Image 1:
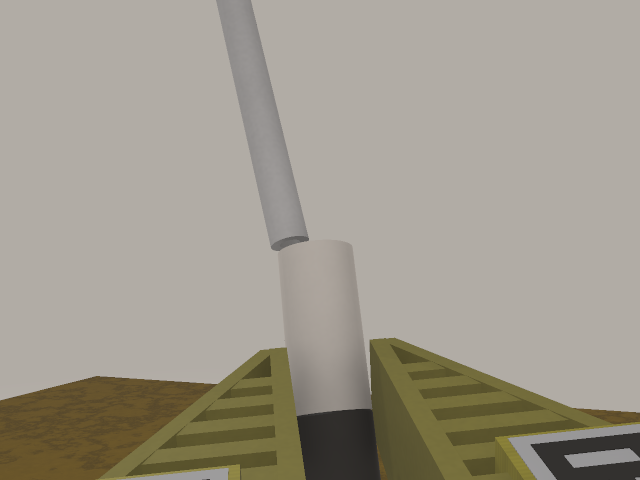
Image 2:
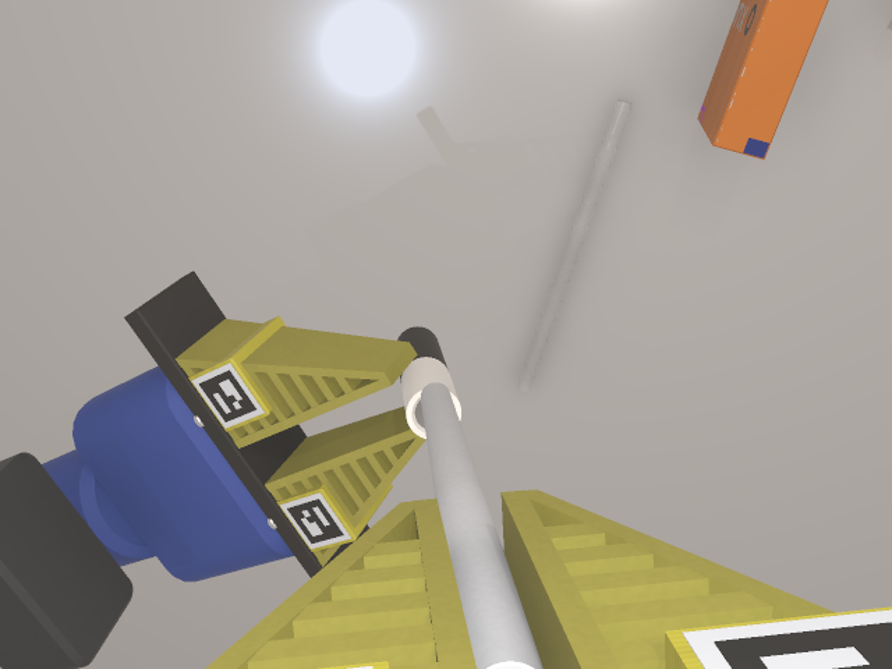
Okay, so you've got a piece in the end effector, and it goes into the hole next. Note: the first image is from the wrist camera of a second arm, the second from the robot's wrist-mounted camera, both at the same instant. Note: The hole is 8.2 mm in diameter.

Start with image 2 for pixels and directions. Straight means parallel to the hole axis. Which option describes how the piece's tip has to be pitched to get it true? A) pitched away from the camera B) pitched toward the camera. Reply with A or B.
B
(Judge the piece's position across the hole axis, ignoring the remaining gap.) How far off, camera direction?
4 mm too close to the camera.
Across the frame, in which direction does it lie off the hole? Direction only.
right
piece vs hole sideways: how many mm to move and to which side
1 mm, left
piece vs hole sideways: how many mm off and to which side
1 mm, right
